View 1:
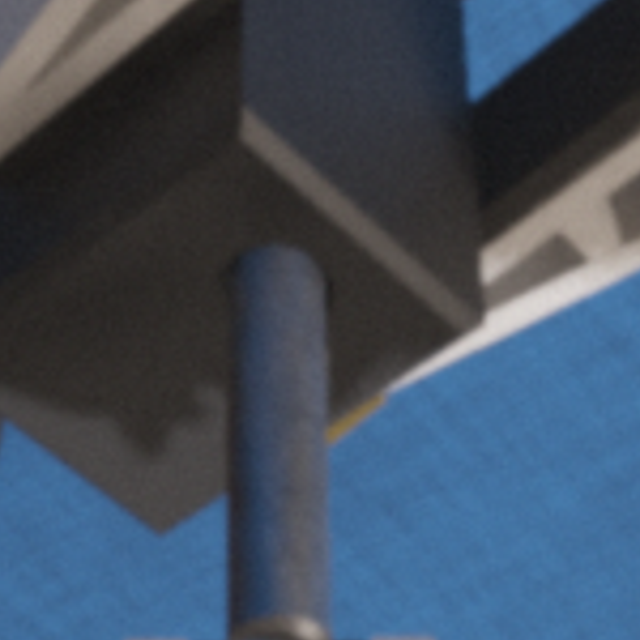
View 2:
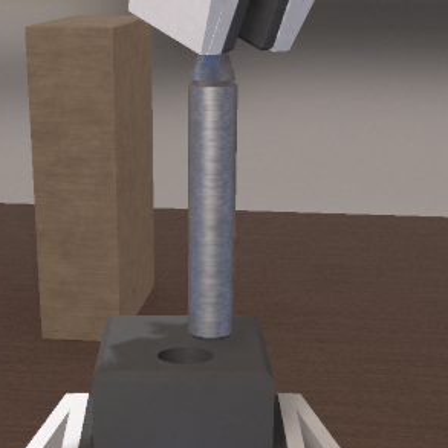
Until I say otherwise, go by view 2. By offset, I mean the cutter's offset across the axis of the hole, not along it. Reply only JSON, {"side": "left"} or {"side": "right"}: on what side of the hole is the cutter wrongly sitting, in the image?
{"side": "right"}
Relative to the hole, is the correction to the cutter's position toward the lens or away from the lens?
Away from the lens
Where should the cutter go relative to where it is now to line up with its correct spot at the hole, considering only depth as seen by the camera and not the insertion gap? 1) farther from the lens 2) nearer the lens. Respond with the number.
1
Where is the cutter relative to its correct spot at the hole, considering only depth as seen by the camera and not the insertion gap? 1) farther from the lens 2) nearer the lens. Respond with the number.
2
